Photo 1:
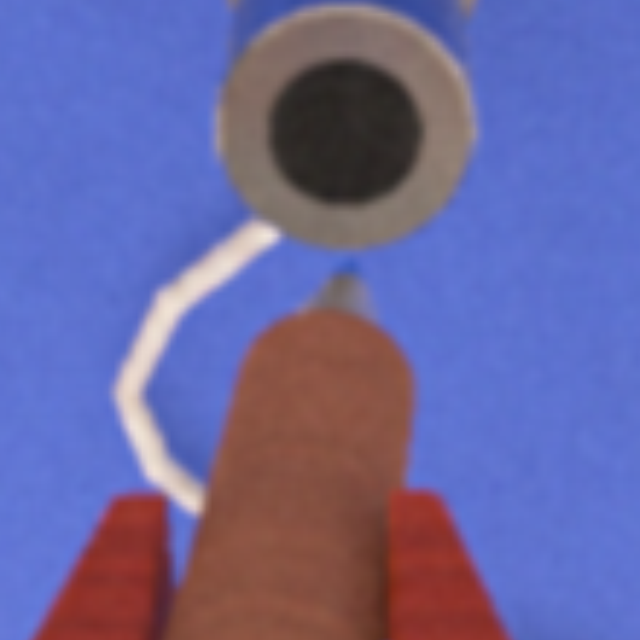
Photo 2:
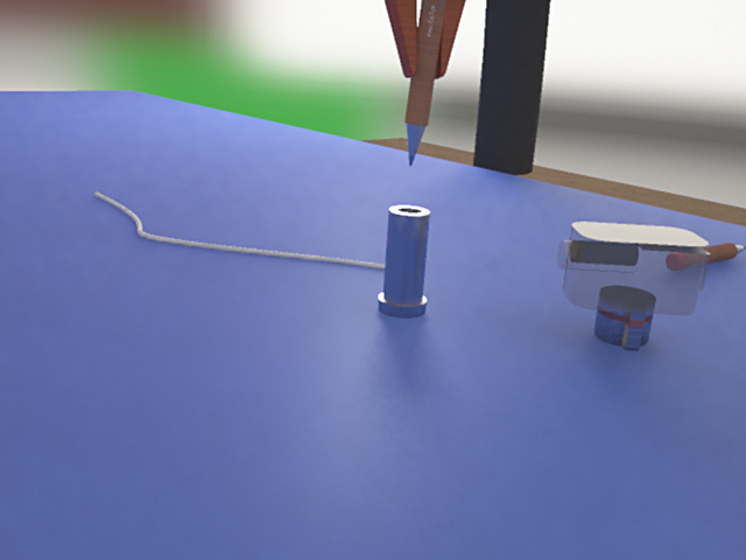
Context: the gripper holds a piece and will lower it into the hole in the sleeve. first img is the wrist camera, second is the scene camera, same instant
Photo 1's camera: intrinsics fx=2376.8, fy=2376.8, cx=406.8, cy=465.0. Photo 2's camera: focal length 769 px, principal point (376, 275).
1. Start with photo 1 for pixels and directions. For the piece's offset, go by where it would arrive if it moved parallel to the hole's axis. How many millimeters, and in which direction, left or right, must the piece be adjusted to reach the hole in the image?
0.7 mm, left
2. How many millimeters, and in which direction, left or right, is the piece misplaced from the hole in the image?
0.7 mm, right
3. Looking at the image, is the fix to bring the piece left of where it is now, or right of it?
The fix is to bring it left.
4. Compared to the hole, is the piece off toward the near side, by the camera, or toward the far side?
Toward the far side, 2.0 mm.
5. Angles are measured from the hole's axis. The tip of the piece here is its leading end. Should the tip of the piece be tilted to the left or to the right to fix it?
The tip should be tilted to the left.
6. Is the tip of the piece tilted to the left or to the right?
The tip is tilted to the right.
